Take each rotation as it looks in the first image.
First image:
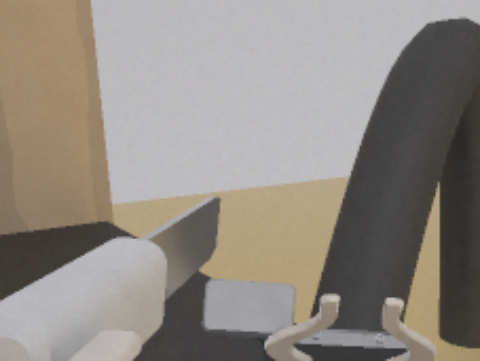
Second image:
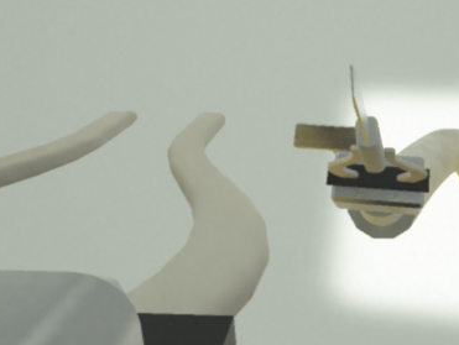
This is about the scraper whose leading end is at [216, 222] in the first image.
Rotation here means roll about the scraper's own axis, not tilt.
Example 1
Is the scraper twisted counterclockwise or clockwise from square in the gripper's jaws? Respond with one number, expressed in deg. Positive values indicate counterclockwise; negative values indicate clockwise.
-8
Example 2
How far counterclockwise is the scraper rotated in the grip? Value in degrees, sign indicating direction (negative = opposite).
-8
